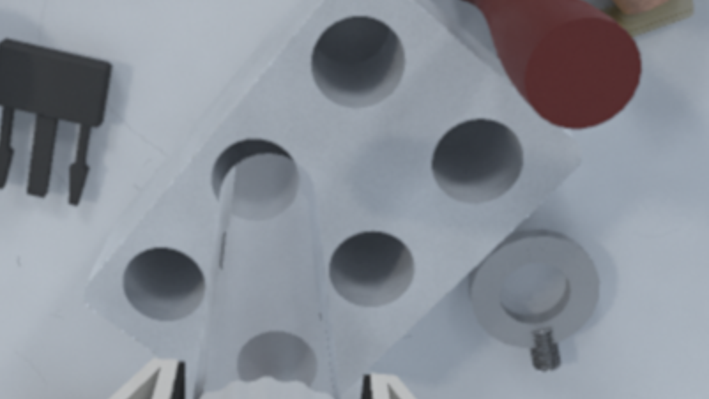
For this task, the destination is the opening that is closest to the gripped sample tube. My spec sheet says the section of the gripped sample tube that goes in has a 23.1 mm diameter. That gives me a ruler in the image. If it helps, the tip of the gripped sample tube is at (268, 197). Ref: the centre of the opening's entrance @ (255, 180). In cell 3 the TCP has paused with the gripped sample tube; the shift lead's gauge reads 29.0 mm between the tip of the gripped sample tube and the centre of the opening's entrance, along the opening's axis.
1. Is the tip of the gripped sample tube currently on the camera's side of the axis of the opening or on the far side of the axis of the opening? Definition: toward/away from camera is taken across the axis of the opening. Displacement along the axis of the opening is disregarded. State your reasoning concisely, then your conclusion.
Tip at (268, 197), opening at (255, 180)
Gap along the axis ≈ 29.0 mm
Pushed straight in, it lands at (272, 156)
Its miss has a component of 25.5 px towards the camera
Scale that way ≈ 3.46 px/mm
Offset = 25.5 / 3.46 = 7.4 mm
=> Camera's side
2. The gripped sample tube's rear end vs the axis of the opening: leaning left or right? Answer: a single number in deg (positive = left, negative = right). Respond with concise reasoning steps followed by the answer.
Tip at (268, 197)
50 mm back along its center line: (267, 298)
If it were straight, that would be at (257, 297)
The difference has a component of 10.1 px right
At about 5.26 px/mm, that's 10.1 / 5.26 = 1.9 mm
Its rear end leans asin(1.9 / 50) = 2° that way, so its tip points left
=> -2
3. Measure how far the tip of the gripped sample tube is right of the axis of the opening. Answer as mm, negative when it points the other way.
3.8
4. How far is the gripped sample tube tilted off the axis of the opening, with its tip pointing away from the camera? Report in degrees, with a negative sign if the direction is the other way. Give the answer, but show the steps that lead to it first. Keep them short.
If it were straight, the gripped sample tube would be seen about 22° from end-on
It's seen about 22° from end-on
Its rear end leans 22 - 22 = 0°
=> 0
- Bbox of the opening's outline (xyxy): [211, 138, 299, 220]
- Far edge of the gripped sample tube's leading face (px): (262, 236)
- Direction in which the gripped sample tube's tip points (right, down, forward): [0.02, -0.41, 0.91]
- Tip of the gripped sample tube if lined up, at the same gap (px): (248, 223)
